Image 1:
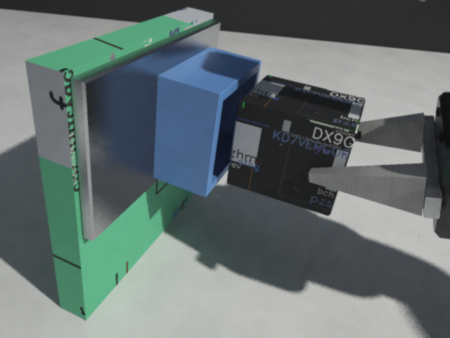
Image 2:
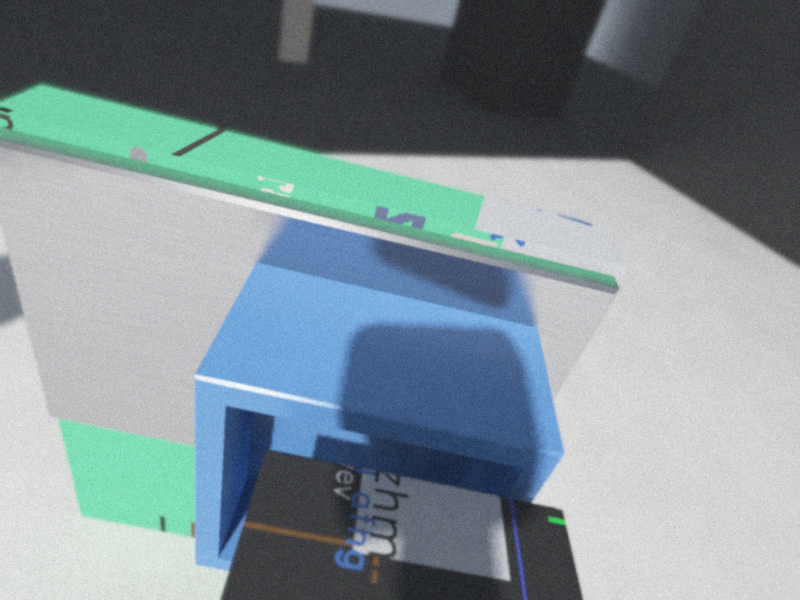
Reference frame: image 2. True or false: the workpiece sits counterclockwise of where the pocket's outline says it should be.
False.
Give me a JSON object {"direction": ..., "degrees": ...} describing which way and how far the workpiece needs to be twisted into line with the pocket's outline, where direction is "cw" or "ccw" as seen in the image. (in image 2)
{"direction": "ccw", "degrees": 1.6}
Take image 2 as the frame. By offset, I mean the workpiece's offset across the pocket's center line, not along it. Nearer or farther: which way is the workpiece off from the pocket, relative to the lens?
Farther
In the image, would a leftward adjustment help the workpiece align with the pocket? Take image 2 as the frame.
Yes
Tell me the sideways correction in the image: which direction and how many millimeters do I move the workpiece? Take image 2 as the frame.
Left, 6.9 mm
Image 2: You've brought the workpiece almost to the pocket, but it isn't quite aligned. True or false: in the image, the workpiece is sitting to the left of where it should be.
False
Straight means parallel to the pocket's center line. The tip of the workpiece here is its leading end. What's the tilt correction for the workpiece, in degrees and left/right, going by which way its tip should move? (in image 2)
1.5° right
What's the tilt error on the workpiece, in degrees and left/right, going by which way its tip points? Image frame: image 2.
1.5° left
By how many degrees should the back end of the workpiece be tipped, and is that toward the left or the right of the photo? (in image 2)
1.5°, toward the left.
